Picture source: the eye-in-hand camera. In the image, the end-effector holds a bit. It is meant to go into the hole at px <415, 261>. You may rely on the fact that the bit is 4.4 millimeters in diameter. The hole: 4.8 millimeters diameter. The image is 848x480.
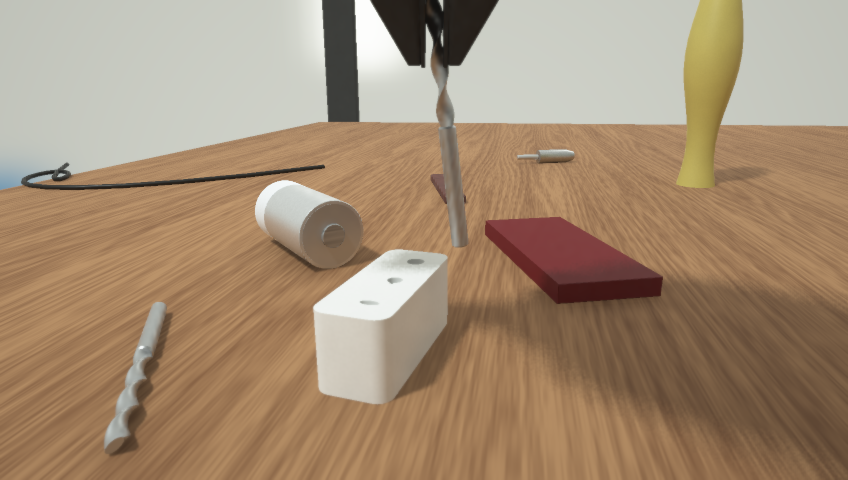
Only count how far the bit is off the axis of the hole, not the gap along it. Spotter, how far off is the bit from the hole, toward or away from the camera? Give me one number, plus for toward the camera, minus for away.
+6.1 mm

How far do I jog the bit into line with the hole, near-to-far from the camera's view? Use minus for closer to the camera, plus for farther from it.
+6.1 mm

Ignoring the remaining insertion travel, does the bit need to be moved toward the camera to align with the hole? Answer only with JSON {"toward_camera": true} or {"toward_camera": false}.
{"toward_camera": false}

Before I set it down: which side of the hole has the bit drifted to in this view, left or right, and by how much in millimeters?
Right, 11.9 millimeters

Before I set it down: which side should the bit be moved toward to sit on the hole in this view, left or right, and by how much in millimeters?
Left, 11.9 millimeters

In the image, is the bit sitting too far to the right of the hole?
Yes

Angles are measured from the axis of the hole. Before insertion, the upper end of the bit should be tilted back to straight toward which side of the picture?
Right

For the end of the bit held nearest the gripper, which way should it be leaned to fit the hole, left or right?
right
